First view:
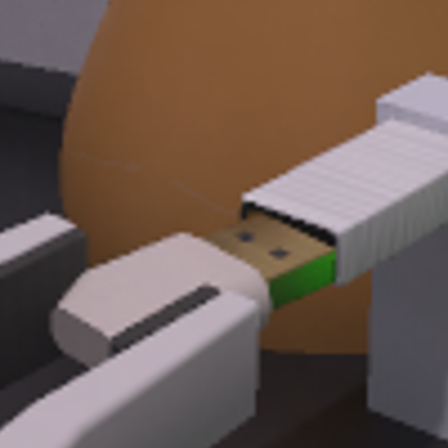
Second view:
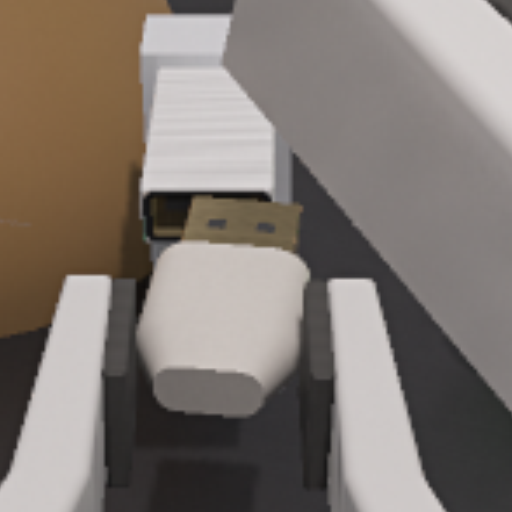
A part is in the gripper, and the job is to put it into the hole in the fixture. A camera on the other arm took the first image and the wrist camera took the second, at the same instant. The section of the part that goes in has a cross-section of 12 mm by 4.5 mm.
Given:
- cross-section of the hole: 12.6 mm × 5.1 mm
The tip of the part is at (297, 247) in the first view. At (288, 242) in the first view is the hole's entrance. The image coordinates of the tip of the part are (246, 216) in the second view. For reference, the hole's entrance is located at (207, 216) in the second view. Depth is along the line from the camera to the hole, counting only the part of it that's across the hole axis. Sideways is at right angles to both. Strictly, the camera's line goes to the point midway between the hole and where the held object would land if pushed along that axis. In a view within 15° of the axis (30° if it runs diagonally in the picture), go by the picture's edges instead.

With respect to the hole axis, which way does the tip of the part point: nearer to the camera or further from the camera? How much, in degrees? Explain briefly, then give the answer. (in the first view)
Tip at (297, 247)
30 mm back along its center line: (96, 335)
If it were straight, that would be at (116, 346)
The difference has a component of 12.8 px further from the camera
At about 5.96 px/mm, that's 12.8 / 5.96 = 2.1 mm
Its back end leans asin(2.1 / 30) = 4° that way, so its tip points nearer to the camera
=> Nearer, 4°

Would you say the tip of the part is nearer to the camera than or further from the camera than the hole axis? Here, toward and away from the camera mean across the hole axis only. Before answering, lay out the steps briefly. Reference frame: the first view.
The first view: tip at (297, 247), hole at (288, 242)
The second view: tip at (246, 216), hole at (207, 216)
Let g be the gap along the axis, d the offset away from the first view's camera, and s the offset downward in the first view
s ≈ 1.0 mm
In the first view it looks -0.6 mm out along the axis: 0.71 g + 0.7 d = -0.6
In the second view it looks 4.3 mm across the axis (right is positive): -0.71 d + 0.7 s = 4.3
Solving: g = 4.2 mm, d = -5.1 mm
=> Nearer
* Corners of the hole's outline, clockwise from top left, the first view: (247, 207), (331, 237), (331, 277), (247, 245)
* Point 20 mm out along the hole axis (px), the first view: (175, 304)
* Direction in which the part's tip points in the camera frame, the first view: [0.70, -0.19, 0.69]
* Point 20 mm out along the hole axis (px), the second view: (200, 317)
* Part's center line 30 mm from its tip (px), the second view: (210, 379)
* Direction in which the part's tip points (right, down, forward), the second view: [0.12, -0.56, 0.82]
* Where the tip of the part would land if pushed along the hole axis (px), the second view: (247, 197)
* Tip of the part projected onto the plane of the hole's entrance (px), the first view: (320, 234)
